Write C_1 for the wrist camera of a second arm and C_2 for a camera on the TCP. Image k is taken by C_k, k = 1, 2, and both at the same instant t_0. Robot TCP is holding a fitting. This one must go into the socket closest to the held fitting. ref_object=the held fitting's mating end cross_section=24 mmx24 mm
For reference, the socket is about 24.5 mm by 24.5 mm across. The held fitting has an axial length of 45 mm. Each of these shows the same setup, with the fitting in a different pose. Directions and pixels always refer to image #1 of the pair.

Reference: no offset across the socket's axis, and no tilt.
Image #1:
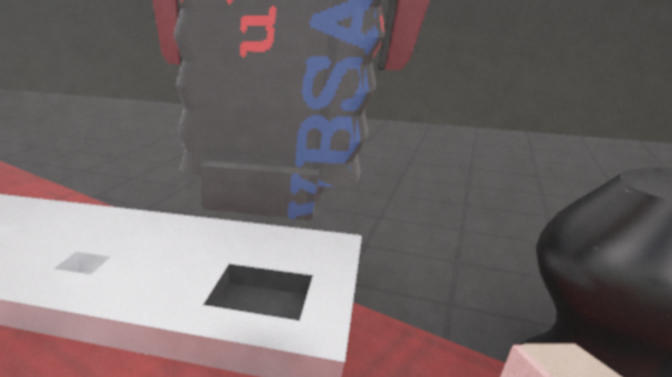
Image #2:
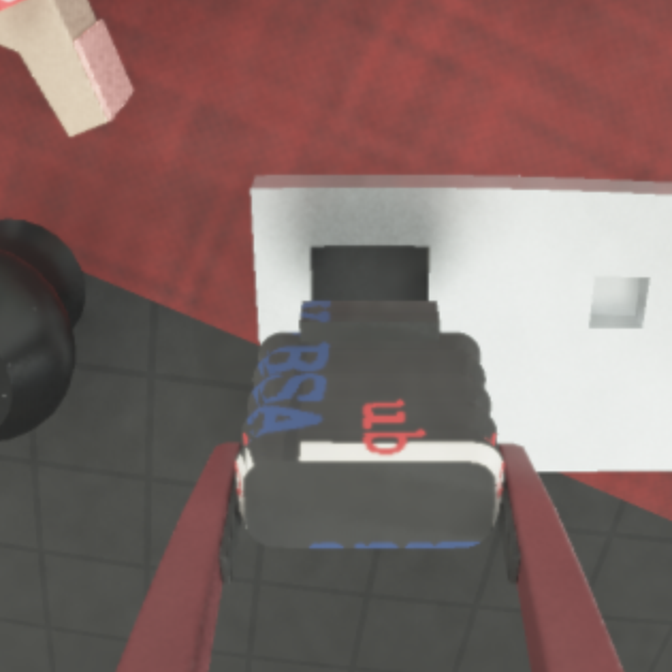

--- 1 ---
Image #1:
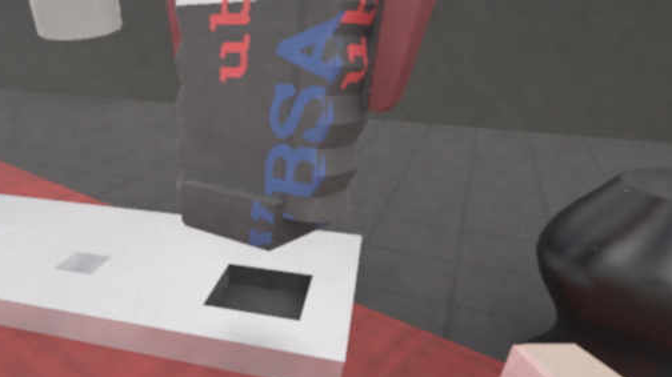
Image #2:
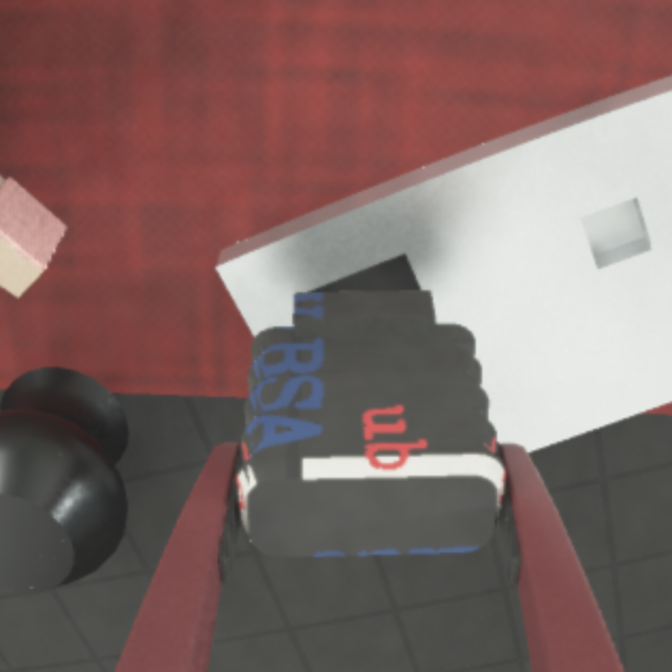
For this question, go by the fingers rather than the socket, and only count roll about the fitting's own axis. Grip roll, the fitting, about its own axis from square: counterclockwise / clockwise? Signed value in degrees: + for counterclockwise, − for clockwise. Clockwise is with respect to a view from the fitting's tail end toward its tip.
-0.1

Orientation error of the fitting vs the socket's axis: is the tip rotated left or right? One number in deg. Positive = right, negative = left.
-1.3

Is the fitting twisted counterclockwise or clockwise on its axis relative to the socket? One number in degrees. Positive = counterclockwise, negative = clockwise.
-23.2

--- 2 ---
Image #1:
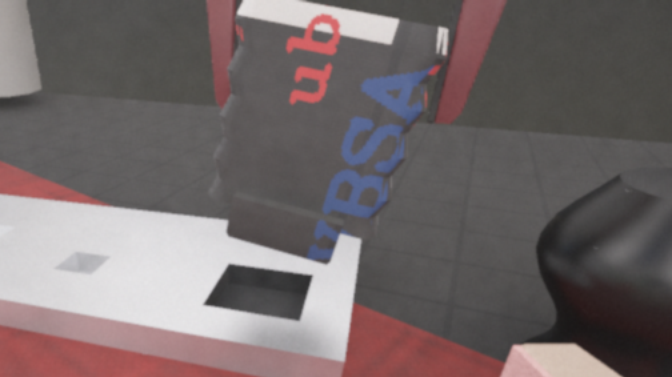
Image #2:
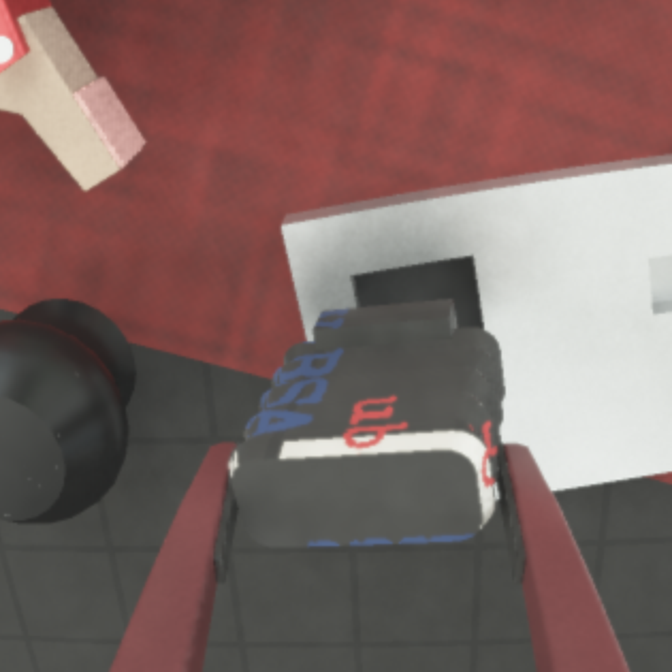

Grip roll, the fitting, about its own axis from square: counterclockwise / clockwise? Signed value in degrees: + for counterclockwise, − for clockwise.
+9.9

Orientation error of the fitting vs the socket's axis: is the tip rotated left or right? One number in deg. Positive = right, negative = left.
-9.2

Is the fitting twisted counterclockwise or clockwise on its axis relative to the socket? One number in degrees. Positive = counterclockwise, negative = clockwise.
-1.0

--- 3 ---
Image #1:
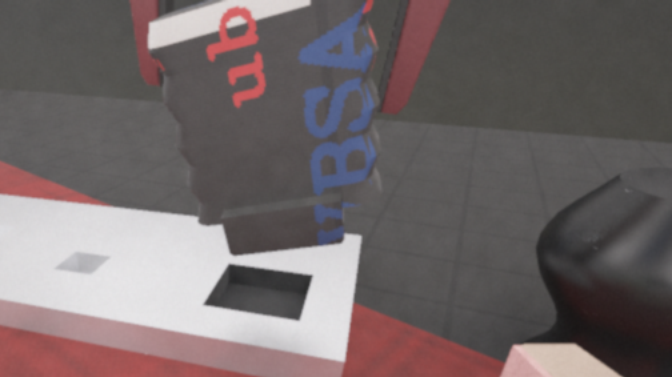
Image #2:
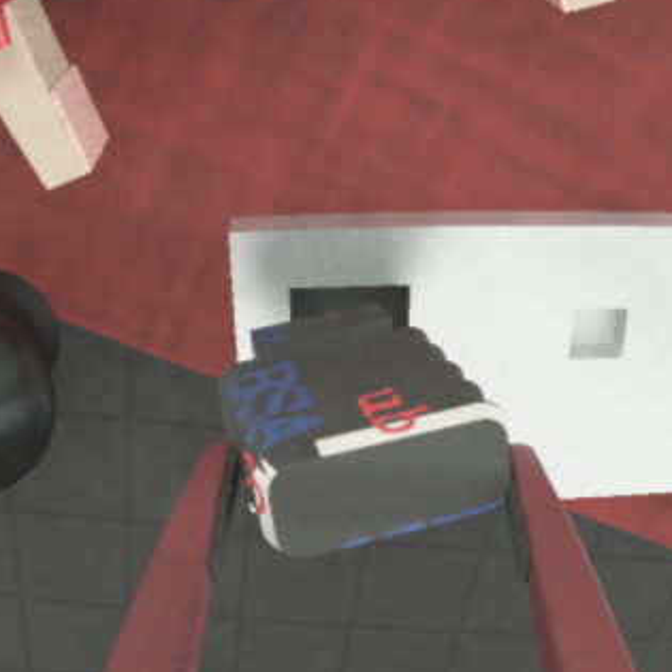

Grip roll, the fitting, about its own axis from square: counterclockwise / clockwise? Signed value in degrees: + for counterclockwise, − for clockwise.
+6.4

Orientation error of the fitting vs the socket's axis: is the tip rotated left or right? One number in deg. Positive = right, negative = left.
+13.5

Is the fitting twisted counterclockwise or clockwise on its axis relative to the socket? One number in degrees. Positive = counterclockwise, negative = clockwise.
+5.1

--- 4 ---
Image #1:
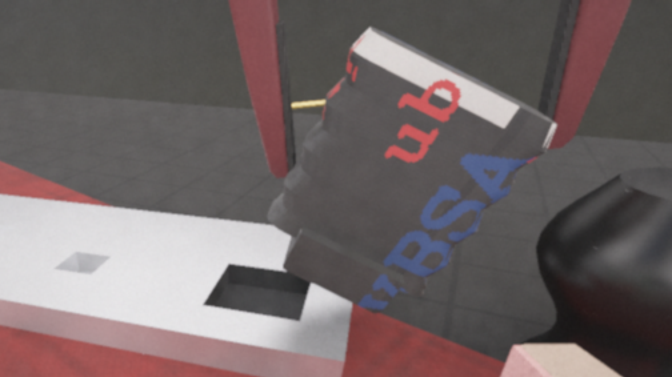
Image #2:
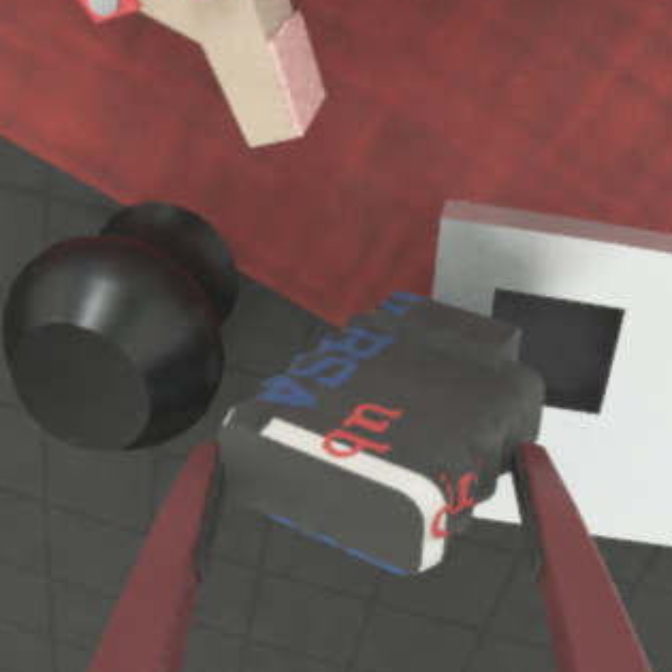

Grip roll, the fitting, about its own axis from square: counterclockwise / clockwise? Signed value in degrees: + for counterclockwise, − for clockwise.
-1.1

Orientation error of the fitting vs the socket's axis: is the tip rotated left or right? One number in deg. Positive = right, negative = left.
-21.9

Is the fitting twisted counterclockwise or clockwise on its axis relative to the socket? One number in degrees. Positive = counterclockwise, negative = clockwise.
+3.1

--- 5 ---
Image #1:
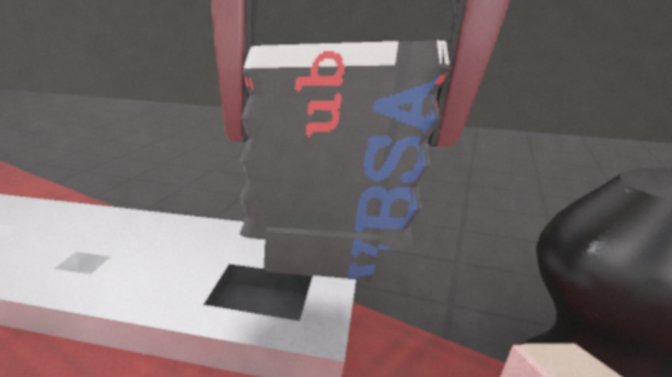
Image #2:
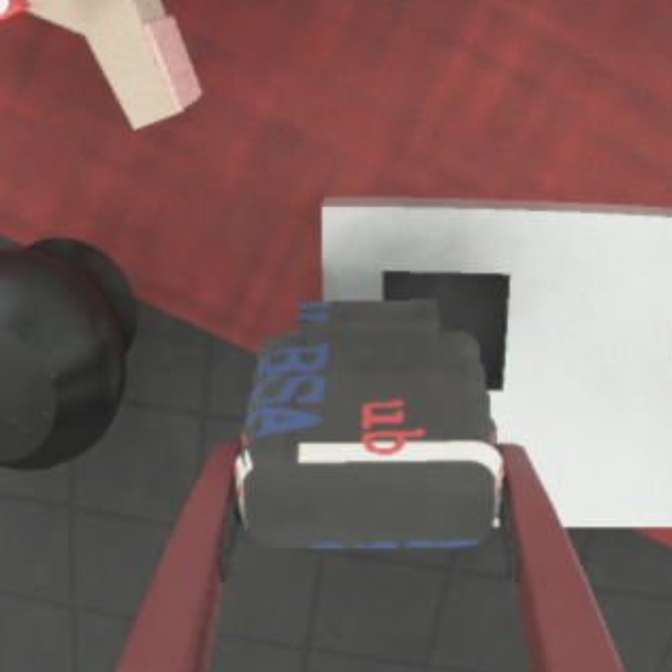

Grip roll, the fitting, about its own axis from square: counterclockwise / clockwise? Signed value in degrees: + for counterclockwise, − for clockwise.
+0.9

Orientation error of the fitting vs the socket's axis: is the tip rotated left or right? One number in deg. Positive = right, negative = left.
+1.4

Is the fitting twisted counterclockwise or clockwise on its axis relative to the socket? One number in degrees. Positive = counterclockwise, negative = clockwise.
+0.9
